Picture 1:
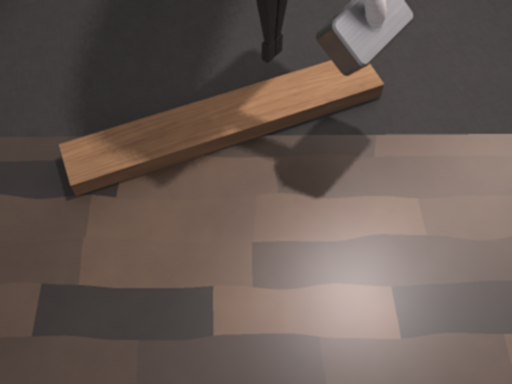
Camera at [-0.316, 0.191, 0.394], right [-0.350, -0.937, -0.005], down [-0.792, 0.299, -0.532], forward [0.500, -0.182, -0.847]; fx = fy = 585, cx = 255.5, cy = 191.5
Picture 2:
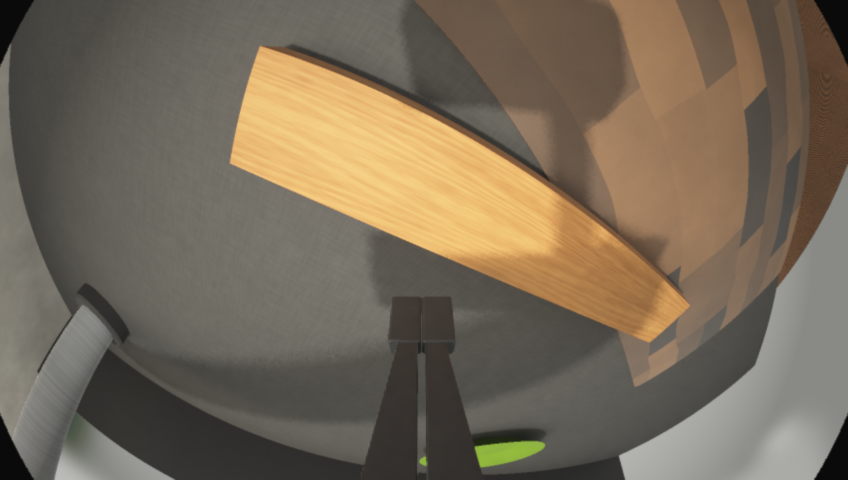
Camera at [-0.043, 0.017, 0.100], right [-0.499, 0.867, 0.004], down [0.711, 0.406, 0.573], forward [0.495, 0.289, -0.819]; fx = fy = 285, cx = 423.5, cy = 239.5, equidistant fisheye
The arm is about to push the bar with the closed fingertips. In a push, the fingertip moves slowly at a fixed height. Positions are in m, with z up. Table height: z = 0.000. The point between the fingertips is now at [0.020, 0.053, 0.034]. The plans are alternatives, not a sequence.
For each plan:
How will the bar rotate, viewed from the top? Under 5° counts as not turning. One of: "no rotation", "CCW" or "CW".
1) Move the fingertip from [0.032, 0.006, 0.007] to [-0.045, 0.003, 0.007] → CW
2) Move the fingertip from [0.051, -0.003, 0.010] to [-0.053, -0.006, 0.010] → CW
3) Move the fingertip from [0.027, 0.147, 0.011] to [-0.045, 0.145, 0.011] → CCW
